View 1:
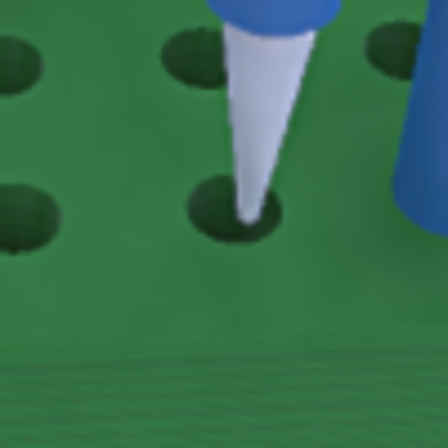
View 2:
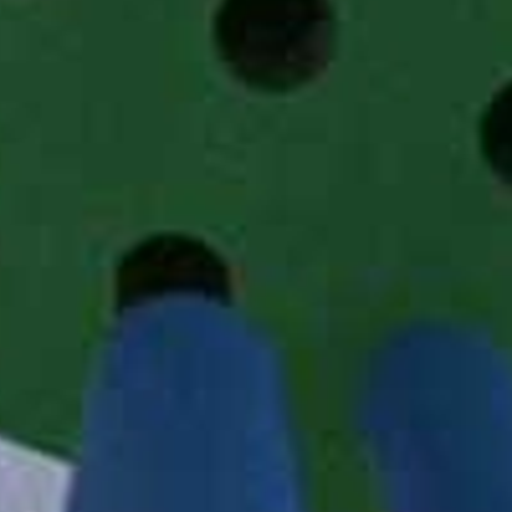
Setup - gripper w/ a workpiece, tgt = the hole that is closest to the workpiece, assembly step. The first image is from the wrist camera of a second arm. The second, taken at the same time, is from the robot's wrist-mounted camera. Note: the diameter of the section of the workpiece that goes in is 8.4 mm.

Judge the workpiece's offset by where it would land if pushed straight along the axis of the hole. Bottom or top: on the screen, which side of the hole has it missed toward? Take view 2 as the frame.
bottom
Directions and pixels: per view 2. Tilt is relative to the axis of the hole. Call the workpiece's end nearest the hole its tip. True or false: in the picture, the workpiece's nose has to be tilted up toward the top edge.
True
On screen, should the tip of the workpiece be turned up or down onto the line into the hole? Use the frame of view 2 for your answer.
up
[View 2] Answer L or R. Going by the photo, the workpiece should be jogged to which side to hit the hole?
L
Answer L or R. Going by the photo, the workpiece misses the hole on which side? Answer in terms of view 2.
R
